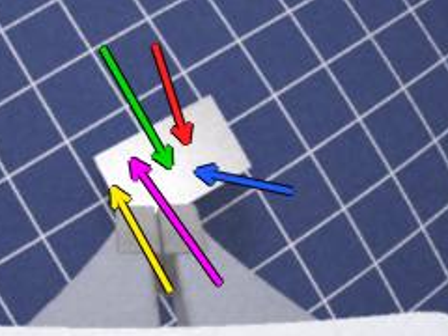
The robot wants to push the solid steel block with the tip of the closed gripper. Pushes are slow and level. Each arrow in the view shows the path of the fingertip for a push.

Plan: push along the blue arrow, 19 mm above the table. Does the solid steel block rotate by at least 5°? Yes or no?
Yes
